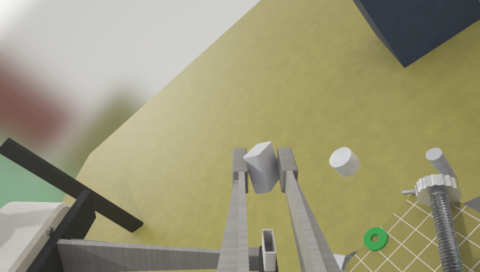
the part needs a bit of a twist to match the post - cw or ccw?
ccw
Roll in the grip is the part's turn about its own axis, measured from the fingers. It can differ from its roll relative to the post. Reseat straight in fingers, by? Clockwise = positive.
-24°
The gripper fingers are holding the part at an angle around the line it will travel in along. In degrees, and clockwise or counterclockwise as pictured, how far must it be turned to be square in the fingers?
24 degrees, counterclockwise
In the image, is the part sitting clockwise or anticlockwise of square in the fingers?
clockwise
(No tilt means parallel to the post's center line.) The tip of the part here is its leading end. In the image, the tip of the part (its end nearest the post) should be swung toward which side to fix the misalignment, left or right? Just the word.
left
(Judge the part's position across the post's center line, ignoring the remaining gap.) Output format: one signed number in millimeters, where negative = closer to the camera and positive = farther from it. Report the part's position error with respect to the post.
7.6
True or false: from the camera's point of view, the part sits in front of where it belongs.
False
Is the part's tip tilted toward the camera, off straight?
Yes.
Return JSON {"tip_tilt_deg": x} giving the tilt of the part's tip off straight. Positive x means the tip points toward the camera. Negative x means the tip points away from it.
{"tip_tilt_deg": 12}
